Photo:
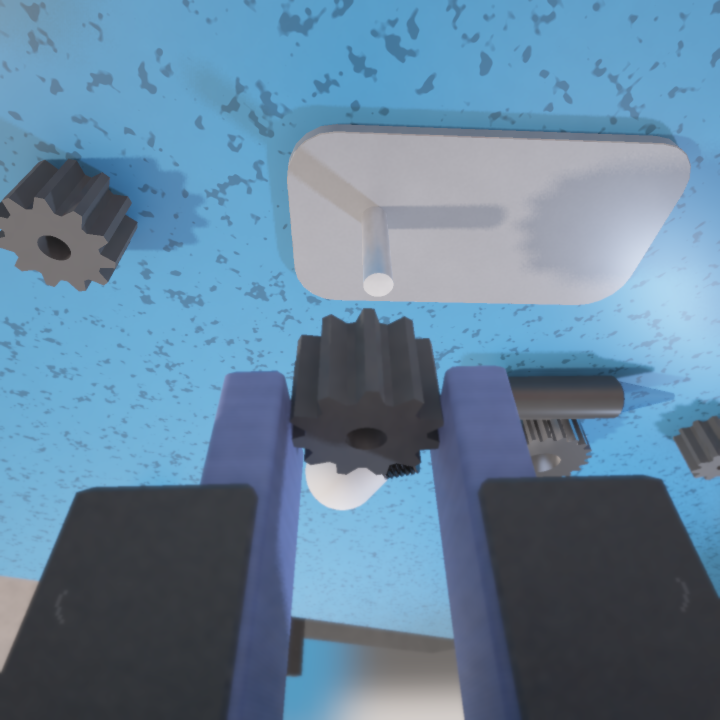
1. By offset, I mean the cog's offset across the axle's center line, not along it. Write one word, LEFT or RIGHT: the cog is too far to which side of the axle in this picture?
LEFT
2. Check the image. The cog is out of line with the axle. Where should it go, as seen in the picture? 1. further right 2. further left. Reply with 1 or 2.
1
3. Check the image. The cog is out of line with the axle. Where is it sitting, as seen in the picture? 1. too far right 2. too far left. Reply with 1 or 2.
2
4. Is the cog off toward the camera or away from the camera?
away from the camera
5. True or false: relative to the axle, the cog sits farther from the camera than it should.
True
